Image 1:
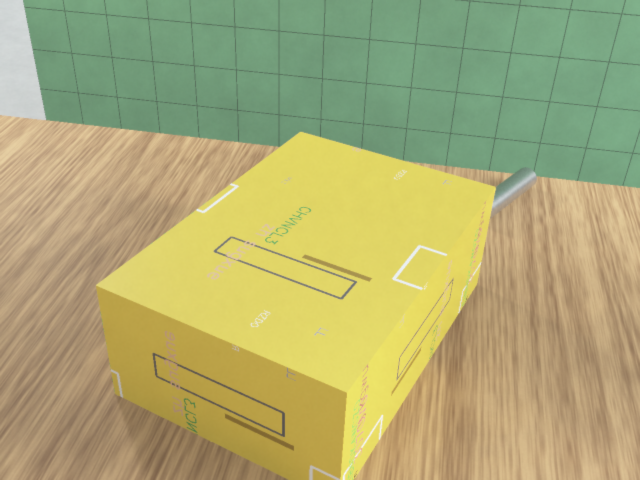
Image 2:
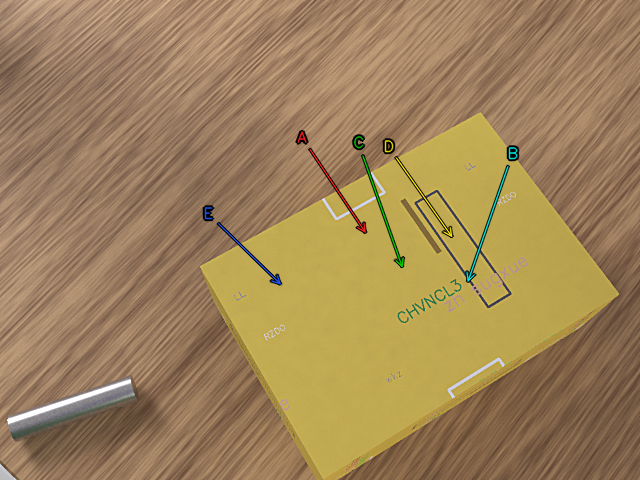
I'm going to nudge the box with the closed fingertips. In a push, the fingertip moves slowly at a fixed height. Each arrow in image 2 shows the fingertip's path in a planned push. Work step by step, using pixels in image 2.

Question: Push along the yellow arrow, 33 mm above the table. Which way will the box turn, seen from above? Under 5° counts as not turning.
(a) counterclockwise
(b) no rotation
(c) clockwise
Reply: Center of mass: [402, 299]
Path: [396, 157] to [451, 236]
Looking along the push, its line passes 56 mm left of the center of mass.
Pushing on the left turns it clockwise.
Answer: c
